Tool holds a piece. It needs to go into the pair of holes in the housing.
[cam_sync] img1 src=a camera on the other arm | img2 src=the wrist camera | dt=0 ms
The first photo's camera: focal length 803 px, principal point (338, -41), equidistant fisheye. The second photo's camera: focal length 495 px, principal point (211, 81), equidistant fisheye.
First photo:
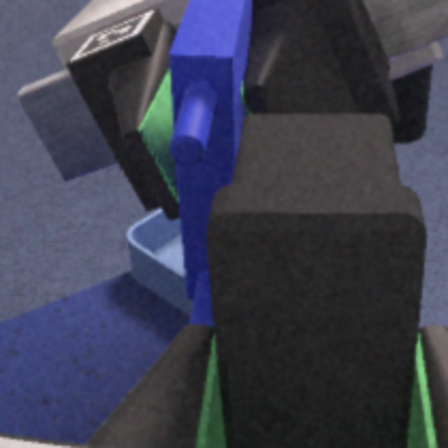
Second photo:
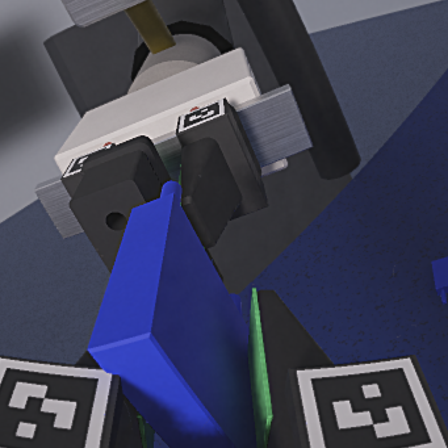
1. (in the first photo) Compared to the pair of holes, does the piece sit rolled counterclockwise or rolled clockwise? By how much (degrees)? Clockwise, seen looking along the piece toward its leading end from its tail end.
1° counterclockwise
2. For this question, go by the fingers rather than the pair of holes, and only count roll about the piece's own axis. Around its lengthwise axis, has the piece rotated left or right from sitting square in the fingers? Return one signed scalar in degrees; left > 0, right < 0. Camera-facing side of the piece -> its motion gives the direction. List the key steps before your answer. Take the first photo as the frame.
Across its leading end, its midline runs from (177, 258) to (209, 260)
Square in the fingers, that would run from (179, 263) to (207, 255)
So it's rolled about 25° right
Answer: -25
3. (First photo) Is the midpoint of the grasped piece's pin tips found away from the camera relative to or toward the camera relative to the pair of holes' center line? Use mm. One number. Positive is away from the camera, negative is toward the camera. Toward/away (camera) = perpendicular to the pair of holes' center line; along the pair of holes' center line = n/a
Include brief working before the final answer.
The first photo: leading end at (193, 259), pair of holes at (316, 284)
The second photo: leading end at (203, 247), pair of holes at (148, 274)
Let g be the gap along the axis, d the offset away from the first photo's camera, and s the offset to the right in the first photo
s ≈ -16.1 mm
In the first photo it looks 3.0 mm out along the axis: 0.63 g - 0.77 d - 0.09 s = 3.0
In the second photo it looks -8.4 mm out along the axis: 0.62 g + 0.59 d + 0.52 s = -8.4
Solving: g = 1.1 mm, d = -1.2 mm
Answer: -1.2
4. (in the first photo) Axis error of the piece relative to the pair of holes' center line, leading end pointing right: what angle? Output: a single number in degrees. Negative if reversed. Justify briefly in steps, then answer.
Leading end at (193, 259)
50 mm back along its center line: (227, 85)
If it were straight, that would be at (231, 96)
The difference has a component of 4.4 px left
At about 5.43 px/mm, that's 4.4 / 5.43 = 0.8 mm
Its tail end leans asin(0.8 / 50) = 1° that way, so its leading end points right
Answer: +1
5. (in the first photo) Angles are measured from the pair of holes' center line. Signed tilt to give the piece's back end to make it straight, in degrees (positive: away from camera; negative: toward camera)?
+3°
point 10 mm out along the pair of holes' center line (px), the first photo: (316, 240)
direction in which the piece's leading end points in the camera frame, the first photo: [0.03, 0.31, -0.95]
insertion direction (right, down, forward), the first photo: [0.02, 0.27, -0.96]
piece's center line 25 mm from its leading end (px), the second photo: (201, 316)
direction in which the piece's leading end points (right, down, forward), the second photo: [0.00, -0.22, 0.98]
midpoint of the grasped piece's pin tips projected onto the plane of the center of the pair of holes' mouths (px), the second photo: (203, 245)
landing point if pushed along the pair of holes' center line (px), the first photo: (192, 263)
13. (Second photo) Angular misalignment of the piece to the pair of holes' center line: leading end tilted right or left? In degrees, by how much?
1° right
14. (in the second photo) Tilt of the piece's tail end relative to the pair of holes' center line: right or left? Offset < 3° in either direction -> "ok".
ok
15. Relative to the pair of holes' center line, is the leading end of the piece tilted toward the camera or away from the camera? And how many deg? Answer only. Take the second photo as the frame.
3° away
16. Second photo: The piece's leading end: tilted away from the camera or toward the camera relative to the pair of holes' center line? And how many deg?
3° away
